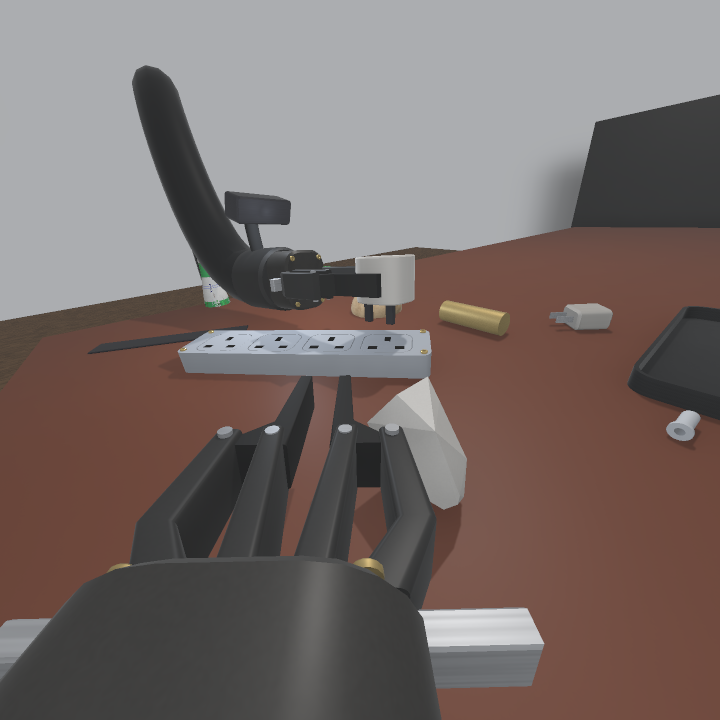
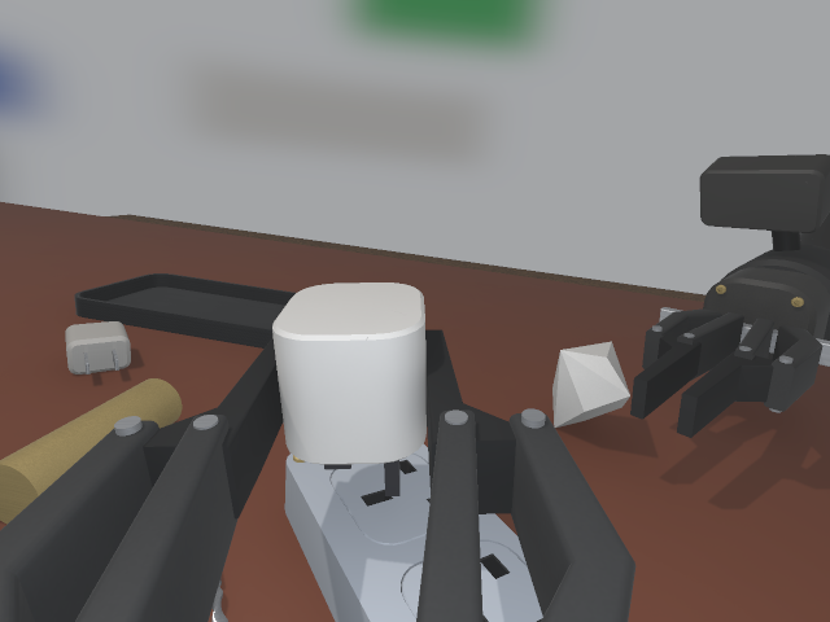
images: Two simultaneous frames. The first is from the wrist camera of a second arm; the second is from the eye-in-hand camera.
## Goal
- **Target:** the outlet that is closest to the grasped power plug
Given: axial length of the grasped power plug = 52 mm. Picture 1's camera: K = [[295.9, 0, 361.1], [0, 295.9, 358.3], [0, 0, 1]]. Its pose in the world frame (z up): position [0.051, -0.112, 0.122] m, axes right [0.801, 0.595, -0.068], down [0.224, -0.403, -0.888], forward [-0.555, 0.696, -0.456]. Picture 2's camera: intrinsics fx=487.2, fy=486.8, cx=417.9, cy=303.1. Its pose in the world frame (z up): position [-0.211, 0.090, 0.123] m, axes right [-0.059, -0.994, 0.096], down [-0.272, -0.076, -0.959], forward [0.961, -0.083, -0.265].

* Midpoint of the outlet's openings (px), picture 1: (386, 342)
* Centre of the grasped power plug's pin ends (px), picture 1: (386, 320)
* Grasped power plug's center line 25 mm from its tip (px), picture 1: (385, 290)
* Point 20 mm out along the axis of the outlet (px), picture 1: (386, 320)
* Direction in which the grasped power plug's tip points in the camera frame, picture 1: [0.05, 0.94, 0.34]
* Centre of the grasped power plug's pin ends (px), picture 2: (363, 465)
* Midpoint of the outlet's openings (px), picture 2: (397, 491)
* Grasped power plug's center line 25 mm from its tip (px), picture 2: (358, 393)
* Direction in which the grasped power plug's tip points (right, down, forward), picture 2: [0.01, 0.94, 0.33]
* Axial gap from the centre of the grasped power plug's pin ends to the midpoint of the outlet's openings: 14.5 mm
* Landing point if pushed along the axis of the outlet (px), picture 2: (360, 505)
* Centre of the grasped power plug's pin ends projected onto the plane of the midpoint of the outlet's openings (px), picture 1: (386, 336)

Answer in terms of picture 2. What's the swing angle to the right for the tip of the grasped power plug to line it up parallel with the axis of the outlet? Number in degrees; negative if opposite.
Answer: -6.3

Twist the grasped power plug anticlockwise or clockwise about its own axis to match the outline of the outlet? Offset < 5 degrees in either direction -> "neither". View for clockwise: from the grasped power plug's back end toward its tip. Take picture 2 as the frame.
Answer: Anticlockwise

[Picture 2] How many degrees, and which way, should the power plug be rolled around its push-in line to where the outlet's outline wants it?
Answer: 29.9° counterclockwise.

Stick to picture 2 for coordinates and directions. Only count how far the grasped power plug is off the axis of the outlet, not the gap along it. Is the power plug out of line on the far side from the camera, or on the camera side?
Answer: On the camera side, 8.2 mm.

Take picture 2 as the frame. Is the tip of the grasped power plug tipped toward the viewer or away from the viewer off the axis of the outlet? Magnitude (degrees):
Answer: 3.8 degrees away

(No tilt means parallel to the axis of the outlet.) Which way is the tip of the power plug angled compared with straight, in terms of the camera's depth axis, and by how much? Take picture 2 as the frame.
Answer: Away from the camera, 3.8°

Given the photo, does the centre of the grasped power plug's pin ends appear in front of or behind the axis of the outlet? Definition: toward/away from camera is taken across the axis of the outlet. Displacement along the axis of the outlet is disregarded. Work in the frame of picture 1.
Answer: Behind

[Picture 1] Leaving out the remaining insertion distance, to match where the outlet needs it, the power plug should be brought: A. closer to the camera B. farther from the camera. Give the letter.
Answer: A
